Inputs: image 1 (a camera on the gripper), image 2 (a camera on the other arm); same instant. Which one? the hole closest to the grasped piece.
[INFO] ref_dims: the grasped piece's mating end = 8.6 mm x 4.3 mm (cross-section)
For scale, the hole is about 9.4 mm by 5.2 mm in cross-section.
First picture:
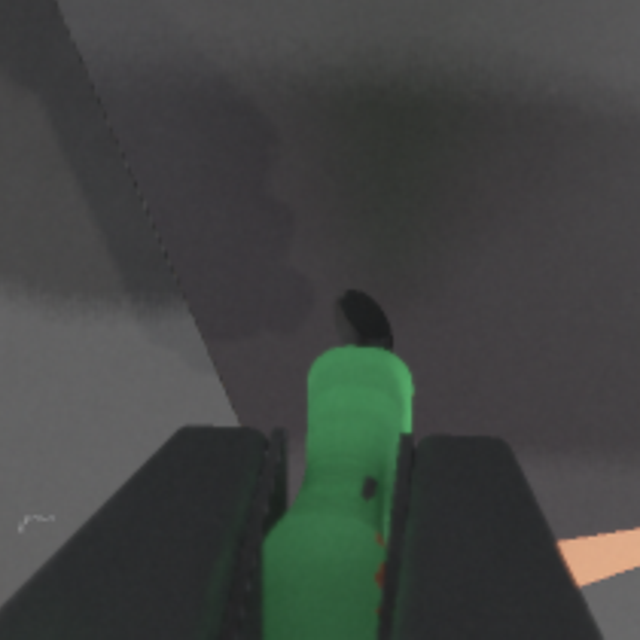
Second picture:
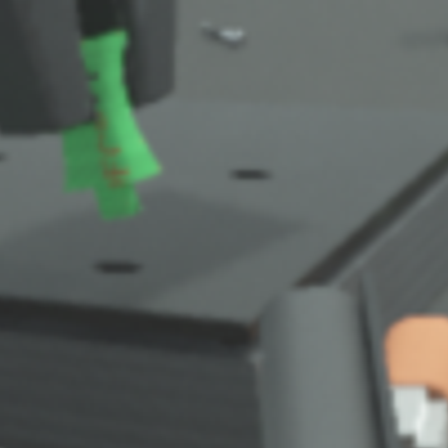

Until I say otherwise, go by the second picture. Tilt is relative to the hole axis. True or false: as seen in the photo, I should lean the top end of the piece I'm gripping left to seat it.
False
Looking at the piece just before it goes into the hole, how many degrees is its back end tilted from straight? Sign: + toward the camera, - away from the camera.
-10°
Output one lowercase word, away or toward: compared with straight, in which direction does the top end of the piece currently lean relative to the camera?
away
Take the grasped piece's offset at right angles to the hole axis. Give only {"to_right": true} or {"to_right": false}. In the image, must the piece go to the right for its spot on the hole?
{"to_right": false}
